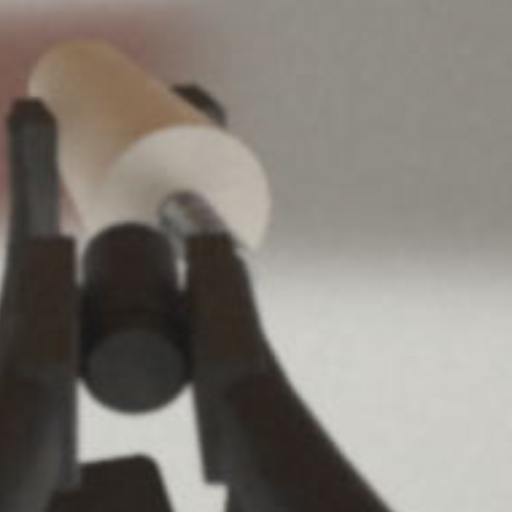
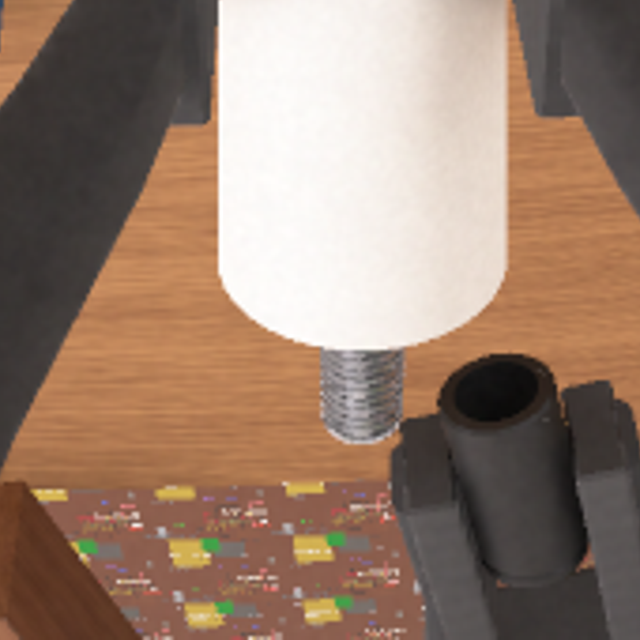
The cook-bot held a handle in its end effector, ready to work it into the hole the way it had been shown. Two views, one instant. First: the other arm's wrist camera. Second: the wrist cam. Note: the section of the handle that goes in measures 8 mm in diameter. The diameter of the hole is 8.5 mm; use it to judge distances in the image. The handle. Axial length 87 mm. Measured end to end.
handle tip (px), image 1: [231, 276]
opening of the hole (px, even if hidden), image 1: [128, 265]
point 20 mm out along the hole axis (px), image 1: [124, 200]
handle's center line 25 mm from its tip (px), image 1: [174, 205]
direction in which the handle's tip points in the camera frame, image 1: [0.21, 0.35, -0.91]
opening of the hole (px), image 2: [495, 391]
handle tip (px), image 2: [361, 417]
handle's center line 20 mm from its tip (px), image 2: [362, 263]
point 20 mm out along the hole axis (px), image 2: [457, 239]
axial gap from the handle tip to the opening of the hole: 3.0 mm
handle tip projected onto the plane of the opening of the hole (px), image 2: [368, 438]
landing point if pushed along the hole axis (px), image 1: [234, 287]
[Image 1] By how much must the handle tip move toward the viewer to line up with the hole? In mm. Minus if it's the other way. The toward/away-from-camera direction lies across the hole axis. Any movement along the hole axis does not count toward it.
+5.2
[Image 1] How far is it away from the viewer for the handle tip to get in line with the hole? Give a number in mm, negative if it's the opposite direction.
-5.2
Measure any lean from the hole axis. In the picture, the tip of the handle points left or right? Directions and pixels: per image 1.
right
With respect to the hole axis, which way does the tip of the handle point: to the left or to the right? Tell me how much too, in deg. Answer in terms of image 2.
12° left
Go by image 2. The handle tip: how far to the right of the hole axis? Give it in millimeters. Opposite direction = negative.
-13.1
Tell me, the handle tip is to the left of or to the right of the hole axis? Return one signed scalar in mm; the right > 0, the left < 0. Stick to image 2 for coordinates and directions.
-13.1
